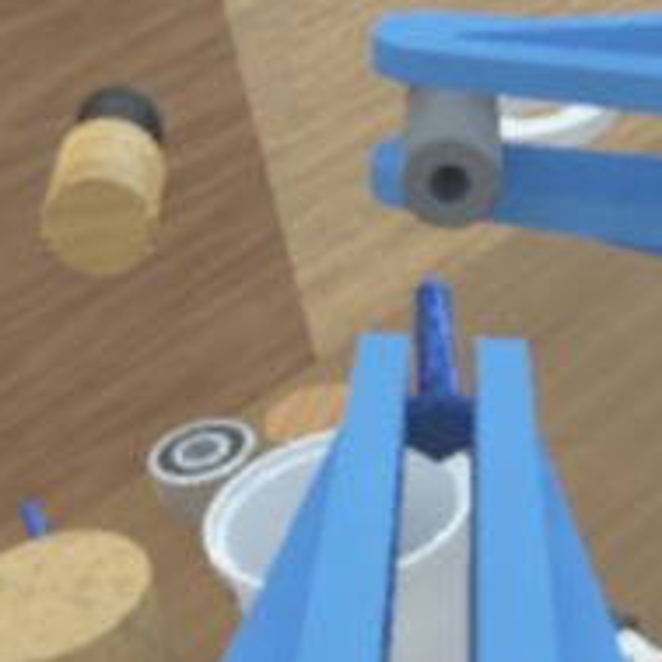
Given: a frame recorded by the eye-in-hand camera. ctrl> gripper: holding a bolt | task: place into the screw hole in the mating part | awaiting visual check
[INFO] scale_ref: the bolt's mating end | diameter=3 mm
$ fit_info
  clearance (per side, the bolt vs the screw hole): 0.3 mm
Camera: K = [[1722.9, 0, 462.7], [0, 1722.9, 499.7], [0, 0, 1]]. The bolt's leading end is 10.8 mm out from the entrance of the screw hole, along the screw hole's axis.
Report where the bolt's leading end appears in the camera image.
[431, 294]

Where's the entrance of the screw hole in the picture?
[449, 183]

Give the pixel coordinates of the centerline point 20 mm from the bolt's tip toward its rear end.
[438, 410]

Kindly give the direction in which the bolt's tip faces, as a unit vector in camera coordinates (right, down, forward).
[-0.04, -0.53, 0.85]

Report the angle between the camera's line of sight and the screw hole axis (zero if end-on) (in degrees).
23.3°

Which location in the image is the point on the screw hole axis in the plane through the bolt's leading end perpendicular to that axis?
[447, 236]

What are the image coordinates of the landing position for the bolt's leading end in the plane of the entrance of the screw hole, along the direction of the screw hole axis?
[435, 239]

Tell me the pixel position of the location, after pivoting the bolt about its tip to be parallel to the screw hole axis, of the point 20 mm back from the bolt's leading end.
[424, 418]

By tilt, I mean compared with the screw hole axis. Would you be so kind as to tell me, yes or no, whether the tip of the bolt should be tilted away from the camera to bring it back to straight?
No

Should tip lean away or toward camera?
toward

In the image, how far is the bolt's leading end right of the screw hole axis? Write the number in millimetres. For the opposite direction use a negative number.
-1.0

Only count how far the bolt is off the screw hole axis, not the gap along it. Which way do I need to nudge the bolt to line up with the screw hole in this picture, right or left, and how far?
Right, 1.0 mm

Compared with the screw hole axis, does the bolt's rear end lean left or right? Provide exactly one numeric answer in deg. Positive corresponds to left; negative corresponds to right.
-2.8

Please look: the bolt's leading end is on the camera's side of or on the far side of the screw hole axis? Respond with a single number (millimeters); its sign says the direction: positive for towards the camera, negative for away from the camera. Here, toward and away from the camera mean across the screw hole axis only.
-5.3

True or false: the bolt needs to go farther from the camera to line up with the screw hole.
False
